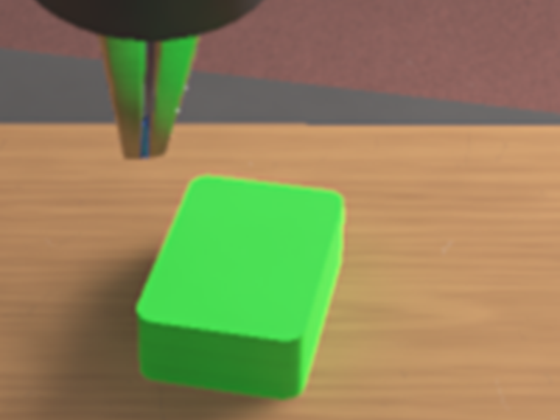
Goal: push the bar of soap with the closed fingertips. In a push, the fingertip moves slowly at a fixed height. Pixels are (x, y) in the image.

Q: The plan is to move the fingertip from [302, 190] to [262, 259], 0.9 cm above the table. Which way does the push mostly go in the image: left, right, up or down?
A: down

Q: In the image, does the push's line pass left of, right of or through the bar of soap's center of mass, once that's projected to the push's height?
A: Through it

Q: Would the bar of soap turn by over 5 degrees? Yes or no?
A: No
